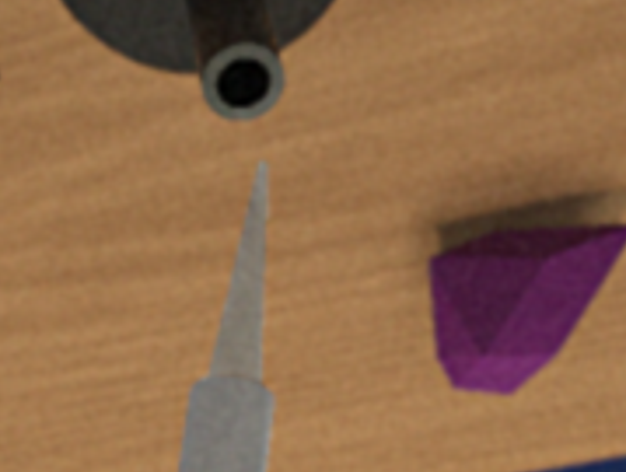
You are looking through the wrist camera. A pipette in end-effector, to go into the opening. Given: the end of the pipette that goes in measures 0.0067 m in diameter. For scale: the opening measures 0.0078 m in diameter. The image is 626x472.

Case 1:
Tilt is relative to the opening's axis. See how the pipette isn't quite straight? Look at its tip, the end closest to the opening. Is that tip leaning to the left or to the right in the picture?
Right
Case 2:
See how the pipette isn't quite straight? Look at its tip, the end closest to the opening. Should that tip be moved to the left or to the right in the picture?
Left
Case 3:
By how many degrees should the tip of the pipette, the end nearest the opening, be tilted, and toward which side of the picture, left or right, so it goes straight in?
17° to the left
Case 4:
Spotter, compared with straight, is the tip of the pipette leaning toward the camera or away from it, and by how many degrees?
Toward the camera, 15°
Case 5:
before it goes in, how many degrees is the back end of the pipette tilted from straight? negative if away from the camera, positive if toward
-15°
